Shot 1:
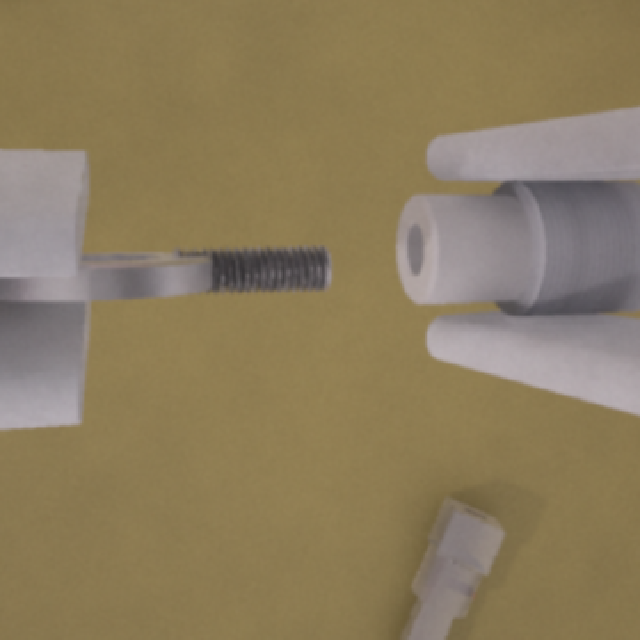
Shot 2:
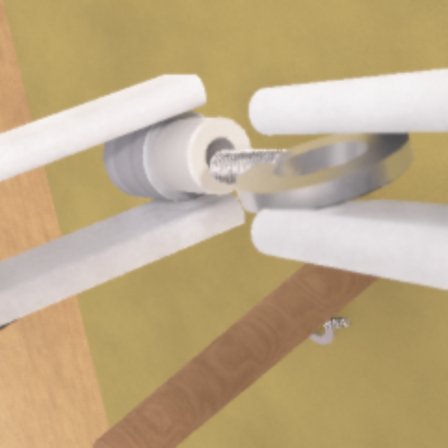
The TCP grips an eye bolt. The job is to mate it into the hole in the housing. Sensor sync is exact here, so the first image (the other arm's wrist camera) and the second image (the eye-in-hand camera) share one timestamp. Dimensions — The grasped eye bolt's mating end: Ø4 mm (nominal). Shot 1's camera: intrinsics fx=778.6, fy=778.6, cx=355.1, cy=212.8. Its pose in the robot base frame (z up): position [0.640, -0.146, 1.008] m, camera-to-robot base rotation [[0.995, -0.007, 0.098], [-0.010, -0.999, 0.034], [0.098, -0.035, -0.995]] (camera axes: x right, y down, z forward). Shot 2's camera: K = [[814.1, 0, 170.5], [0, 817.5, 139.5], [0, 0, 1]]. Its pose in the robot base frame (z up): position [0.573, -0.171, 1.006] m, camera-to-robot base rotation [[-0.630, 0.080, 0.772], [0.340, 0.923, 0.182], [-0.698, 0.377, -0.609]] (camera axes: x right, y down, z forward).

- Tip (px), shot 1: [326, 268]
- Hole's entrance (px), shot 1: [413, 249]
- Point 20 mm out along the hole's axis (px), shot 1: [199, 252]
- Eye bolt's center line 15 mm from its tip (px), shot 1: [138, 272]
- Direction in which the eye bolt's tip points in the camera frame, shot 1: [0.96, 0.00, 0.27]
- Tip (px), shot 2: [222, 166]
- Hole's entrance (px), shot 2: [222, 155]
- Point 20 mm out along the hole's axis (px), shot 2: [318, 157]
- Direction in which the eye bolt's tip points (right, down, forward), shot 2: [-0.50, 0.01, 0.87]
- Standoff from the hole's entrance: 10 mm
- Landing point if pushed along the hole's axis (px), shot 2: [180, 165]
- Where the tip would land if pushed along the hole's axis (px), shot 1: [440, 266]
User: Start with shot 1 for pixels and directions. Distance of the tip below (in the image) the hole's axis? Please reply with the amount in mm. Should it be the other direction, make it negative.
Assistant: +2
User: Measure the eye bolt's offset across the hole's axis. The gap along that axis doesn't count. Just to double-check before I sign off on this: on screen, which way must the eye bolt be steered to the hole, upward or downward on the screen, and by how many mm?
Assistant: Upward, 2 mm
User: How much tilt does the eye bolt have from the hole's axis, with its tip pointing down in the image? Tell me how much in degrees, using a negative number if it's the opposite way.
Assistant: 0
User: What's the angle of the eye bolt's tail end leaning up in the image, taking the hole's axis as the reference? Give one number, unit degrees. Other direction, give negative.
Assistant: 0
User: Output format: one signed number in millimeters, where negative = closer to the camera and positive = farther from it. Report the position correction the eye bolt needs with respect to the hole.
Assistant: 6
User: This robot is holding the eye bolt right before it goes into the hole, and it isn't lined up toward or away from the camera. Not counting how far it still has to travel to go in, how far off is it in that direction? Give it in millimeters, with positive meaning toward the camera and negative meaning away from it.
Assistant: +6 mm
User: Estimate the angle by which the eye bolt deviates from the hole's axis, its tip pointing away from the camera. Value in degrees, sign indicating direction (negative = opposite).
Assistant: -1
